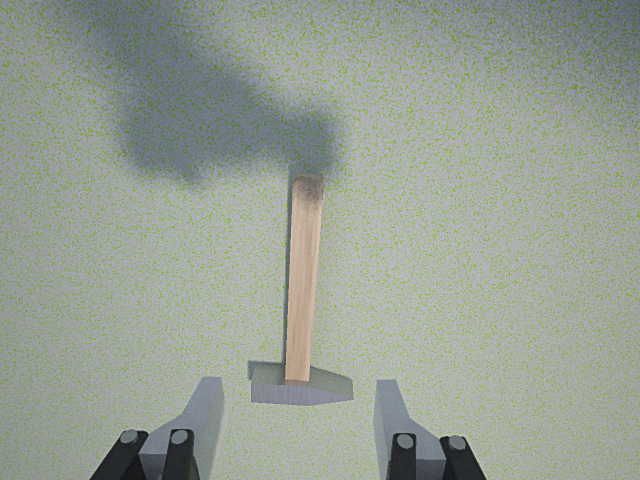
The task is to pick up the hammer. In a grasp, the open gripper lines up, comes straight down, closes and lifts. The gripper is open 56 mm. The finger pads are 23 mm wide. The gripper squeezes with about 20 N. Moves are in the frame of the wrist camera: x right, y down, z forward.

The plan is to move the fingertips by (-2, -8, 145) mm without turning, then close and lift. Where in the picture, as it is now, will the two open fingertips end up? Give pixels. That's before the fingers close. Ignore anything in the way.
(270, 308) and (344, 309)

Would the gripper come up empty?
No.

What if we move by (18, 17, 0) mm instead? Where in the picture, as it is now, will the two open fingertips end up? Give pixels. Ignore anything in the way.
(273, 445) and (423, 448)

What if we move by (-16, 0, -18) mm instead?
(161, 422) and (332, 425)
